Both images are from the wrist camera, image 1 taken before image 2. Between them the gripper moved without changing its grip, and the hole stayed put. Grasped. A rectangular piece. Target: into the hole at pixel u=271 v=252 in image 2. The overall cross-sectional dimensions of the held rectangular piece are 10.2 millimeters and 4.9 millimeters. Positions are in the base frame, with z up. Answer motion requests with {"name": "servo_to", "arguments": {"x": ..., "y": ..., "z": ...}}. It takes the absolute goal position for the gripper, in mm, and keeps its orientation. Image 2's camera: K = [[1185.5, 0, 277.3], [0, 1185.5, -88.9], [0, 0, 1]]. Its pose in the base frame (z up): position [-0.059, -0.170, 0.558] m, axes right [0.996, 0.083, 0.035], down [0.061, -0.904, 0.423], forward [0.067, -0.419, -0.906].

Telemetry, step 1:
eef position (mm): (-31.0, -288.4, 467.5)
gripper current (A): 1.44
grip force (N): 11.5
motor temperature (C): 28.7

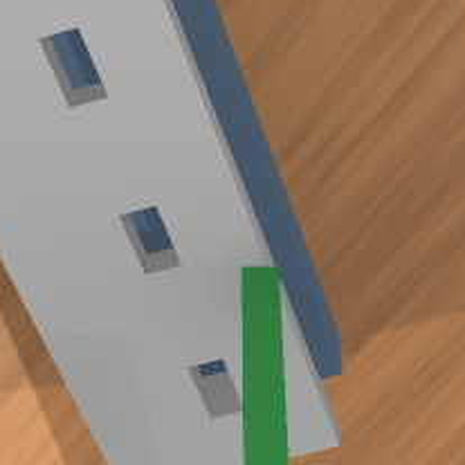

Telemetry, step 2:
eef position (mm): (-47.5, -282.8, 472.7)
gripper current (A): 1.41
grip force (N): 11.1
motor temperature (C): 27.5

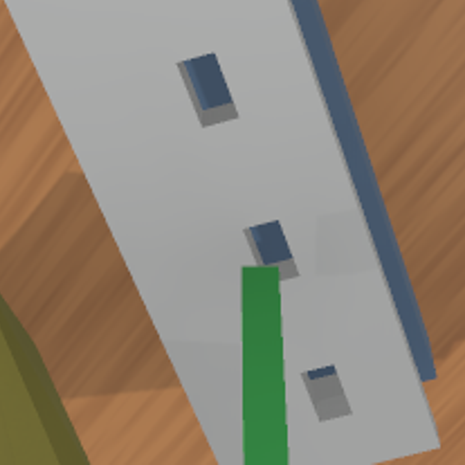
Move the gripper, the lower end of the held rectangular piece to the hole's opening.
{"name": "servo_to", "arguments": {"x": -45.9, "y": -281.5, "z": 465.8}}
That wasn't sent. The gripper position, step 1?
(-31.0, -288.4, 467.5)
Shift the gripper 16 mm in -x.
{"name": "servo_to", "arguments": {"x": -63.5, "y": -282.8, "z": 472.7}}
